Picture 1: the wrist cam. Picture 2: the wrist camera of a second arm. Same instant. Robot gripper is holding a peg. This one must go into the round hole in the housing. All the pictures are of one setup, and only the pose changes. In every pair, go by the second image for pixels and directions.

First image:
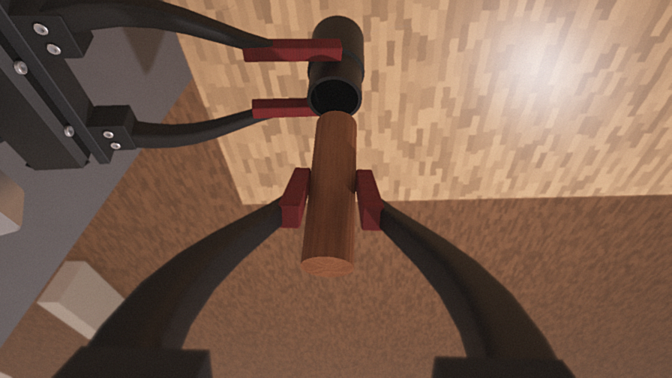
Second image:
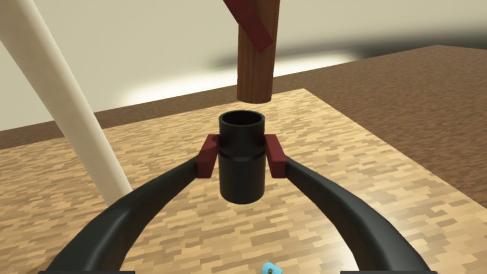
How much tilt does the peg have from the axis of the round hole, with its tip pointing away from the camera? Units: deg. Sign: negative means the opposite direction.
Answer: 1
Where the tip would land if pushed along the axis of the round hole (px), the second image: [253, 116]

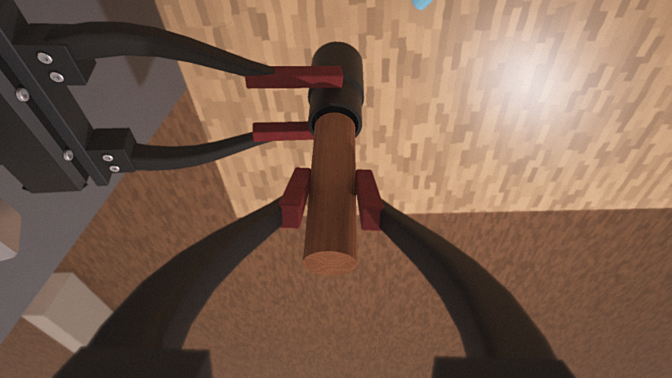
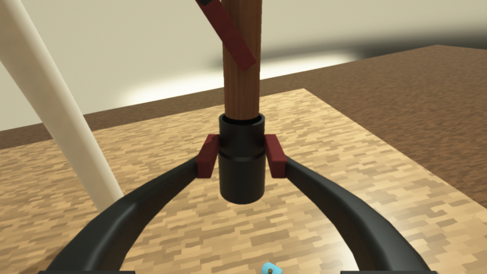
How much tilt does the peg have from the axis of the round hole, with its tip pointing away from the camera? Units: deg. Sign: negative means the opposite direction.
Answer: 0
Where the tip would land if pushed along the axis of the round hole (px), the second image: [241, 117]

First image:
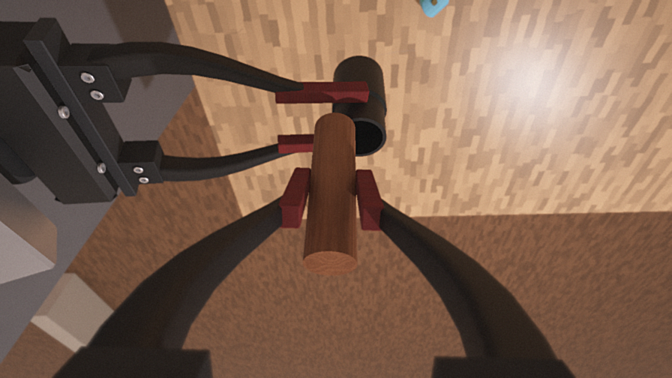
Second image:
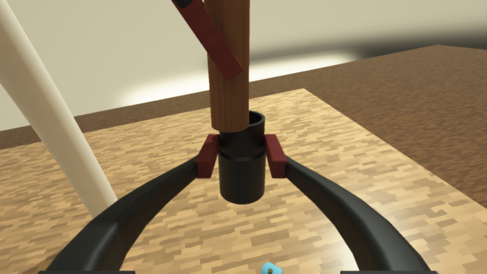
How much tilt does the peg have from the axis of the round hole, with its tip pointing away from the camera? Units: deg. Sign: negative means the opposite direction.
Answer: 0
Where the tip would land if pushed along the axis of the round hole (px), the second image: [230, 126]

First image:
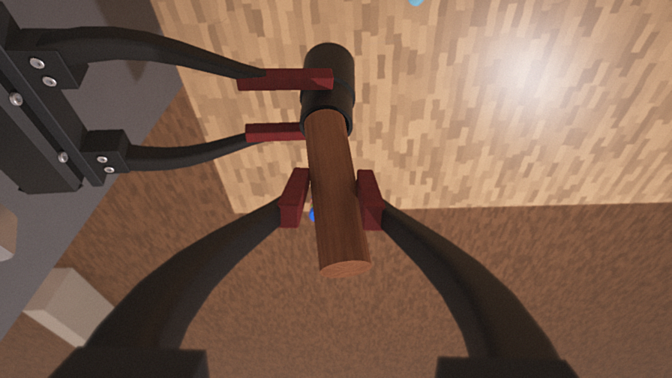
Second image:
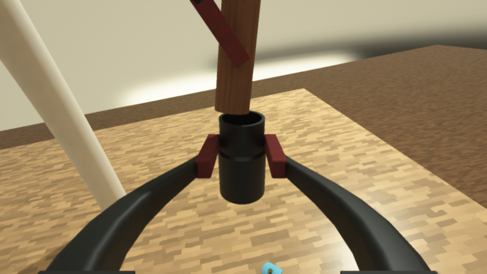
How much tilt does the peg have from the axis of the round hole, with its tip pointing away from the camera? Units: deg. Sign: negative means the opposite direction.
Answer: -9
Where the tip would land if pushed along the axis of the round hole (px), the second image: [232, 118]
